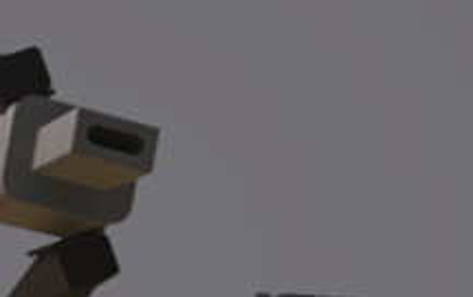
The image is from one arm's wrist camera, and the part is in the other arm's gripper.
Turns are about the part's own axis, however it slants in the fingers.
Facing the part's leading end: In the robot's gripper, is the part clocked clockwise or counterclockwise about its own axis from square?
Clockwise

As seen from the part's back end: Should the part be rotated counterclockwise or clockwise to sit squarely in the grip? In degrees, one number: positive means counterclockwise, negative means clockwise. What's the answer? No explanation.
-32

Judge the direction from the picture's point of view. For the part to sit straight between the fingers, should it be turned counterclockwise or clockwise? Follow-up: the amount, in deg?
32° counterclockwise
